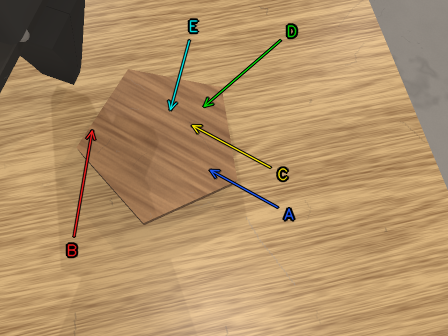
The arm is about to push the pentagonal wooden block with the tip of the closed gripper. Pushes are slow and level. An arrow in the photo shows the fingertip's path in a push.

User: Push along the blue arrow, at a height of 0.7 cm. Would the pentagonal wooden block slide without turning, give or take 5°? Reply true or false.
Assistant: true
